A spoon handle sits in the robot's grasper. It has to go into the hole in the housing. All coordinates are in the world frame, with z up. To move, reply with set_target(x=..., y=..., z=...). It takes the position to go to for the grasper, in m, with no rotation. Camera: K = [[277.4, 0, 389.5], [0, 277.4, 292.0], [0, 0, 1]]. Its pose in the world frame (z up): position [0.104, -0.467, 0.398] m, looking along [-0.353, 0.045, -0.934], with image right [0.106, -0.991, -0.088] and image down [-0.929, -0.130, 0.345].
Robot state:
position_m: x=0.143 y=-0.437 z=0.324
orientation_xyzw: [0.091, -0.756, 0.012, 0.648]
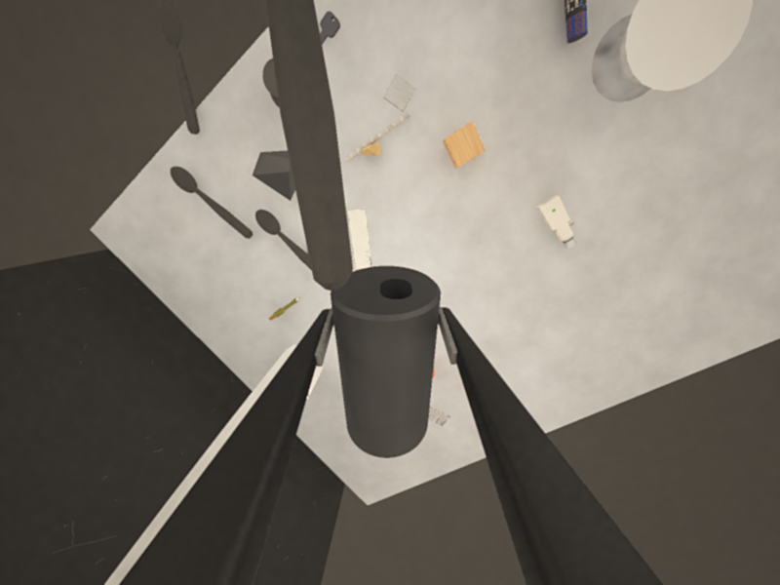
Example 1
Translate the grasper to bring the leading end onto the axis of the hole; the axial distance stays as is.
set_target(x=0.148, y=-0.455, z=0.302)
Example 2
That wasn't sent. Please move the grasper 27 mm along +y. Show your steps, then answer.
Now at x=0.143 y=-0.437 z=0.324
Move by x=0.000 y=0.027 z=0.000
x: 0.143 + 0.000 = 0.143
y: -0.437 + 0.027 = -0.410
z: 0.324 + 0.000 = 0.324
Final answer: set_target(x=0.143, y=-0.410, z=0.324)
